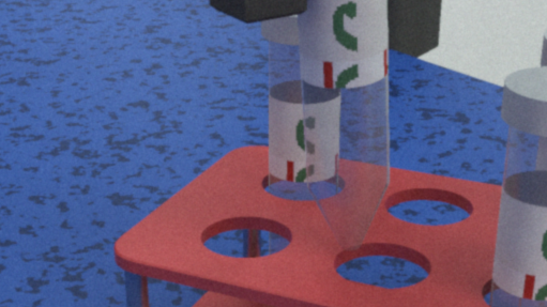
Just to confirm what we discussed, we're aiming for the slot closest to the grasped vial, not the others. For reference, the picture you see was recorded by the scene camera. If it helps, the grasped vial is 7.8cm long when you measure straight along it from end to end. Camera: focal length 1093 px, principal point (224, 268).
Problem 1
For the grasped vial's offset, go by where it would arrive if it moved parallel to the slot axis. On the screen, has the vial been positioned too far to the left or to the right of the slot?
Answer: It has been positioned too far to the left.
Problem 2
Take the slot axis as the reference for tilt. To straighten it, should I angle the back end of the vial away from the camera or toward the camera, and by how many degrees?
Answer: Away from the camera, 2.8 degrees
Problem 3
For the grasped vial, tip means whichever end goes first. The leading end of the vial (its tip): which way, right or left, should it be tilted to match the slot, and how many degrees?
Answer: Left, 3.5°
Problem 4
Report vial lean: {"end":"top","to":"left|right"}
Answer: {"end":"top","to":"left"}
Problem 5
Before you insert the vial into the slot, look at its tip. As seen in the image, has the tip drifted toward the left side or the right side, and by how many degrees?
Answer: The right side, 3.5 degrees
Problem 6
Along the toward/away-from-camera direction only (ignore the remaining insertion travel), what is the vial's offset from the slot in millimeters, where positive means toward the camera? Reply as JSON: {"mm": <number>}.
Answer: {"mm": -3}
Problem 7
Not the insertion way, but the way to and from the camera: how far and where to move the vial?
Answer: 3 mm closer to the camera
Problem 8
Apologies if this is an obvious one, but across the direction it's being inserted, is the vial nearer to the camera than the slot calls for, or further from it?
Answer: further
